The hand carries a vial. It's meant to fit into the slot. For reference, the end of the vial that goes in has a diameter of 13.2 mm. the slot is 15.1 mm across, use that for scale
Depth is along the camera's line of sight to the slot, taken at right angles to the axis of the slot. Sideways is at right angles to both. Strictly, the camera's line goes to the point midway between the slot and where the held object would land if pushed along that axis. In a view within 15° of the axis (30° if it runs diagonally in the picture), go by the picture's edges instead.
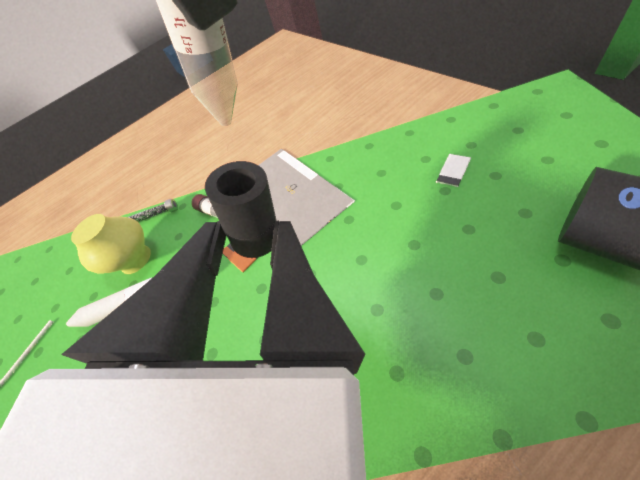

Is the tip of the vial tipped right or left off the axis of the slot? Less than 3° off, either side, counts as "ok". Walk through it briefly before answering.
Tip at x=226, y=123
20 mm back along its center line: x=204, y=54
If it were straight, that would be at x=204, y=54
The difference has a component of 0.2 px right
At about 3.92 px/mm, that's 0.2 / 3.92 = 0.1 mm
Its rear end leans asin(0.1 / 20) = 0° that way
Answer: ok
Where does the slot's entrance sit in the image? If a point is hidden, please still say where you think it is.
x=236, y=181
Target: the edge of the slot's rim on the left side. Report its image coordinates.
x=216, y=187
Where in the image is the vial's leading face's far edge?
x=225, y=120
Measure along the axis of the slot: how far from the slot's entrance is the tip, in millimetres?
24.7 mm
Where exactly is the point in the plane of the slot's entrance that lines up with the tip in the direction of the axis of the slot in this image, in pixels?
x=243, y=180
